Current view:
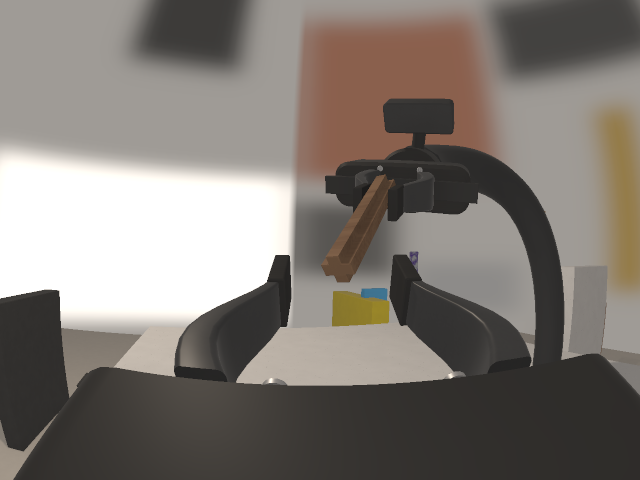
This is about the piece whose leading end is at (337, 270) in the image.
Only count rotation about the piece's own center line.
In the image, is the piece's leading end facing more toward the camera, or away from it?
toward
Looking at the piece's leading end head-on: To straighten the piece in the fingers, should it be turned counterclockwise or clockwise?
clockwise
